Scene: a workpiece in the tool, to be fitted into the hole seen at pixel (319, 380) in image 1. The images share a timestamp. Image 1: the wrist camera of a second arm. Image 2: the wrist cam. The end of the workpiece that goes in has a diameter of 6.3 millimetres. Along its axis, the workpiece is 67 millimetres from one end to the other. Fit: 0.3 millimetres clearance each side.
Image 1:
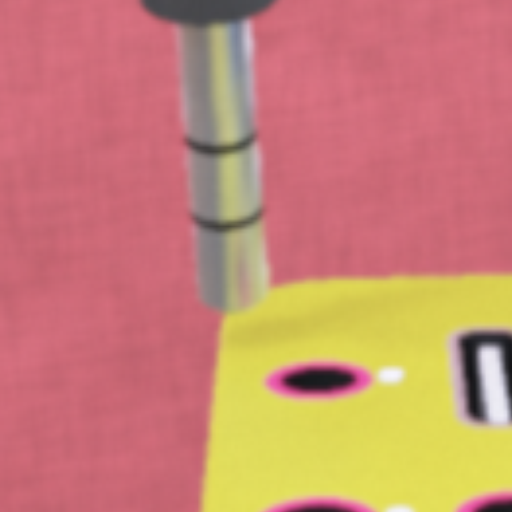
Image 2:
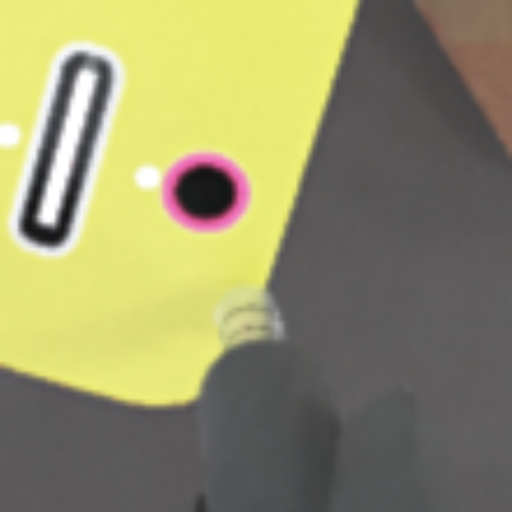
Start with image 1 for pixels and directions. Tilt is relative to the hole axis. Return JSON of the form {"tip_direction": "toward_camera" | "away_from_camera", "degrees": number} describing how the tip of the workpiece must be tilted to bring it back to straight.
{"tip_direction": "toward_camera", "degrees": 13}

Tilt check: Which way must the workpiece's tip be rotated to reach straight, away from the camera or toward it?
The tip must be rotated 13° toward the camera.

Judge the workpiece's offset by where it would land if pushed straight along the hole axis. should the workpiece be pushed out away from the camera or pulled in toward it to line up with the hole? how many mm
pulled in toward the camera, 10.7 mm
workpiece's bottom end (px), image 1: [233, 301]
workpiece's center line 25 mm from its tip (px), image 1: [214, 48]
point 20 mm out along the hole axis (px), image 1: [312, 156]
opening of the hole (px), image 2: [205, 192]
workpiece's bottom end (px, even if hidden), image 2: [246, 312]
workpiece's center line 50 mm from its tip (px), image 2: [280, 478]
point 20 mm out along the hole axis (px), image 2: [194, 275]
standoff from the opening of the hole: 3.8 mm
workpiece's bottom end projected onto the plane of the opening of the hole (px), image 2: [247, 296]
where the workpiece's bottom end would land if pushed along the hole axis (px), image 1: [235, 341]

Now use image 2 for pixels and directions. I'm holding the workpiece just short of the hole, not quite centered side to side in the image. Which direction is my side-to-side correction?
Leftward.

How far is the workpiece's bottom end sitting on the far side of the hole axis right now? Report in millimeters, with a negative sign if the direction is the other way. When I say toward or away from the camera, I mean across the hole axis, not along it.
11.7

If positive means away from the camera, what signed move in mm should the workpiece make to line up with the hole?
-11.7 mm
